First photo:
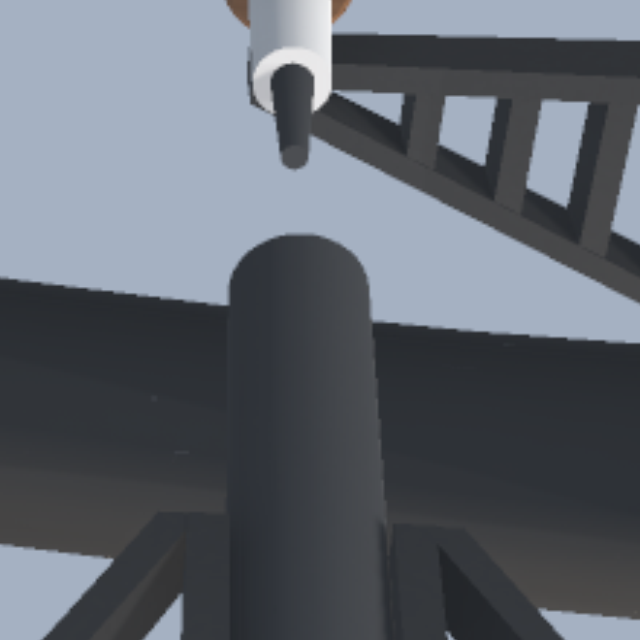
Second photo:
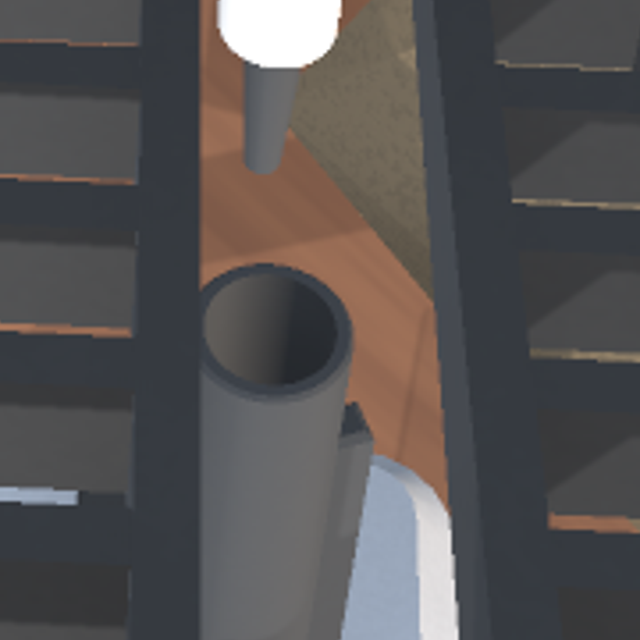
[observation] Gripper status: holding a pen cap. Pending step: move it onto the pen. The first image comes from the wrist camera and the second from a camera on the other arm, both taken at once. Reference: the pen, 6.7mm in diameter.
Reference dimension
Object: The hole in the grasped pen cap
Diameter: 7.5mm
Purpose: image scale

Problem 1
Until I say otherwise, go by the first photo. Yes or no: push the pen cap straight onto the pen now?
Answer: No. Move the pen cap 0.16 cm toward the camera. Then slide it straight on.

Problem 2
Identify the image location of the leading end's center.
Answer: [298, 290]

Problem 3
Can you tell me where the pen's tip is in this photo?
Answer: [294, 157]

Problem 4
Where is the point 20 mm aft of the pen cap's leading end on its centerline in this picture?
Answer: [304, 473]

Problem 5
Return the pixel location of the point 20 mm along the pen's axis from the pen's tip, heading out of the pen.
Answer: [299, 315]

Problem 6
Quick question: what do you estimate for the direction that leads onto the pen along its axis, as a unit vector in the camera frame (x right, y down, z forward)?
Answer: [0.05, -0.62, 0.78]

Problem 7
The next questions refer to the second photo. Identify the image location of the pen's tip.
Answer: [261, 159]

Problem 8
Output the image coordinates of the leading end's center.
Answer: [270, 329]

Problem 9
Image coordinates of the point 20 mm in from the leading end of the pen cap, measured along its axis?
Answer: [245, 524]

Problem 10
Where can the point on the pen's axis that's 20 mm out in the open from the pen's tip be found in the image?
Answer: [236, 379]

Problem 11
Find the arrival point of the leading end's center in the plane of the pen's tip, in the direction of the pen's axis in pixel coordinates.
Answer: [291, 163]

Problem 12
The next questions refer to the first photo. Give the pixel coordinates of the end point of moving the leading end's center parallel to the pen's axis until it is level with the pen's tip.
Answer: [294, 176]

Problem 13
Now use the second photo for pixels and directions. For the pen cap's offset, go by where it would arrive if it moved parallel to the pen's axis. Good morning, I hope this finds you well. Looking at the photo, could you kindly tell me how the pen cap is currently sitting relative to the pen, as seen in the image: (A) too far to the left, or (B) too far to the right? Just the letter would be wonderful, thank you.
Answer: B

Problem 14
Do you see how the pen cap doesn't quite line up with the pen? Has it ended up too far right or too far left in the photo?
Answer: It's ended up too far right.
